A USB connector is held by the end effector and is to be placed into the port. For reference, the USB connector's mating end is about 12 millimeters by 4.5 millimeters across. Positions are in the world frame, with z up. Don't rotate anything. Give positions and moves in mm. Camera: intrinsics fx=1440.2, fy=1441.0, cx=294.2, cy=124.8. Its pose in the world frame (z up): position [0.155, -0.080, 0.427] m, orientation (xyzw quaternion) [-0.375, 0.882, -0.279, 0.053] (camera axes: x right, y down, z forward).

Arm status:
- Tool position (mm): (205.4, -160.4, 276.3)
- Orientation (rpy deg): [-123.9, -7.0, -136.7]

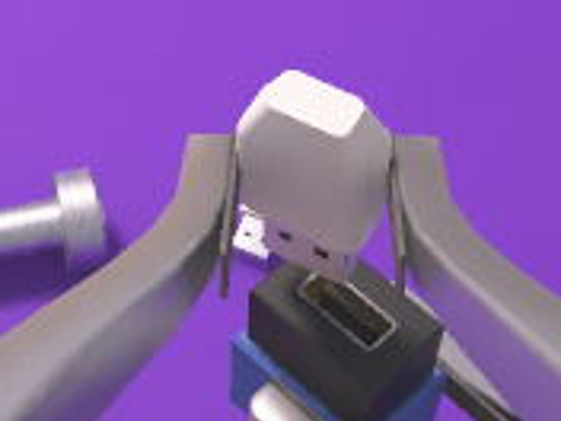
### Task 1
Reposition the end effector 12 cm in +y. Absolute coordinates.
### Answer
(205.4, -40.4, 276.3)
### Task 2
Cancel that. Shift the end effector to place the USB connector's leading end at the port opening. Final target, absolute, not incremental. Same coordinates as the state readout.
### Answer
(198.1, -160.7, 271.0)
